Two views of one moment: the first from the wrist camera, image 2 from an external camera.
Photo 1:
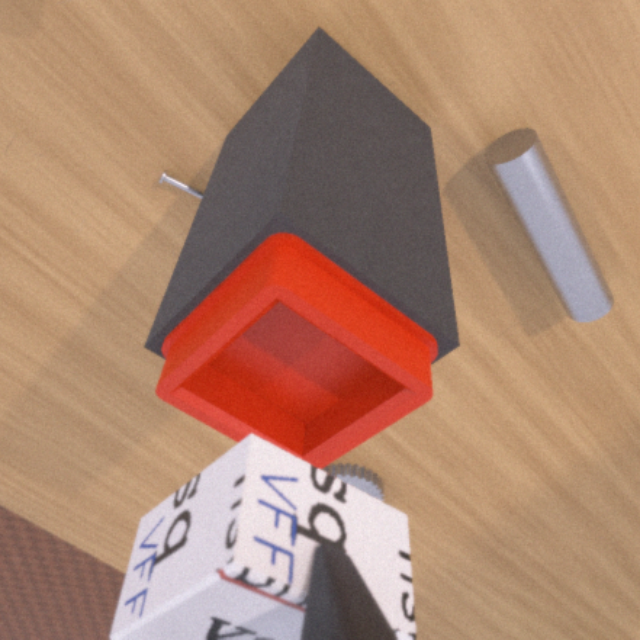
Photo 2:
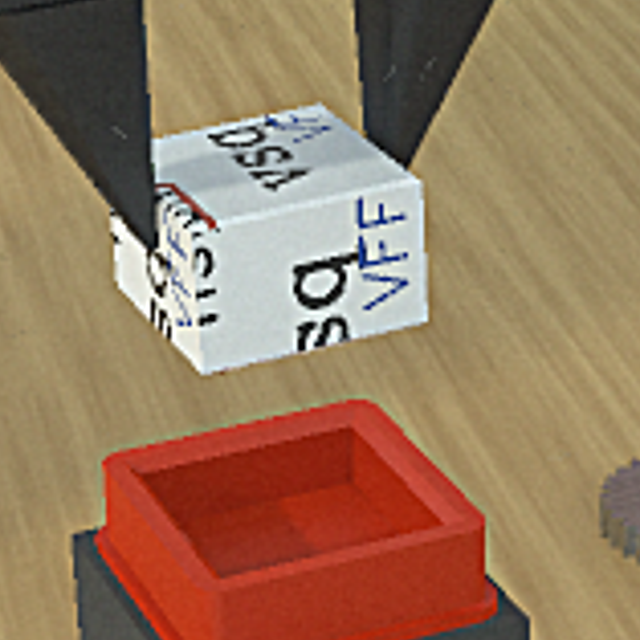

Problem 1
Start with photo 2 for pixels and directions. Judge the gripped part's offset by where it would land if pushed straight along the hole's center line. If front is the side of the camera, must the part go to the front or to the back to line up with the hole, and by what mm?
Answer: To the back, 4.1 mm.

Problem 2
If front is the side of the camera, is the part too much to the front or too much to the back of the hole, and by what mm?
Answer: Too much to the front, 4.1 mm.

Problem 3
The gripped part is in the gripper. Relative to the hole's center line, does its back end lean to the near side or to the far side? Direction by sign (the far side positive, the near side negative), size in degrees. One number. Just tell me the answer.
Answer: 1

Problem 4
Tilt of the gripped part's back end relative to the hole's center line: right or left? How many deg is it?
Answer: 2° left

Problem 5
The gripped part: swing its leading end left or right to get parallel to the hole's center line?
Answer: Left

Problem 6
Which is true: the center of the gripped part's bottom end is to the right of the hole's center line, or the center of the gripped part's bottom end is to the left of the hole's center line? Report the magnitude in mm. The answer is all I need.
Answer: 2.1 mm left

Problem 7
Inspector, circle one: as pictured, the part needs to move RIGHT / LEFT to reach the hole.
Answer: Right

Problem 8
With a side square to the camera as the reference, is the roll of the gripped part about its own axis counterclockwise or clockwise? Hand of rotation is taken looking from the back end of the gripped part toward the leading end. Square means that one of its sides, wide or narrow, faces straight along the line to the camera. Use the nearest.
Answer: Counterclockwise
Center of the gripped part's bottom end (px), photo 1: (272, 513)
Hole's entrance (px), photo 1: (291, 393)
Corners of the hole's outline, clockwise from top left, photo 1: (180, 393), (278, 307), (406, 394), (301, 462)
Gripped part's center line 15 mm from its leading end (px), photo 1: (264, 587)
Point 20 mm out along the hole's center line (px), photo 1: (282, 461)
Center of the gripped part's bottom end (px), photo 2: (269, 308)
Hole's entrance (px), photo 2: (290, 490)
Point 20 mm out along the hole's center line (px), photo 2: (286, 383)
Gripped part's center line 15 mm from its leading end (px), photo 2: (263, 220)
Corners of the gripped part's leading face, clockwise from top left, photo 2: (124, 291), (328, 245), (420, 325), (206, 376)
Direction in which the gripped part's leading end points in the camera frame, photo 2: [0.06, 0.85, 0.53]
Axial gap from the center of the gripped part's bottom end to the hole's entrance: 35.6 mm
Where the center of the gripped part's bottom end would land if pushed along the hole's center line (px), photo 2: (277, 502)
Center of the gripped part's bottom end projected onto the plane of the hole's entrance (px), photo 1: (290, 380)

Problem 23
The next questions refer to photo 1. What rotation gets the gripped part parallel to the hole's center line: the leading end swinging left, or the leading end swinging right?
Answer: Right

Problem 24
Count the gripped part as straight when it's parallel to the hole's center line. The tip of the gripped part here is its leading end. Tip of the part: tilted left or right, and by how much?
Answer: Left by 2°
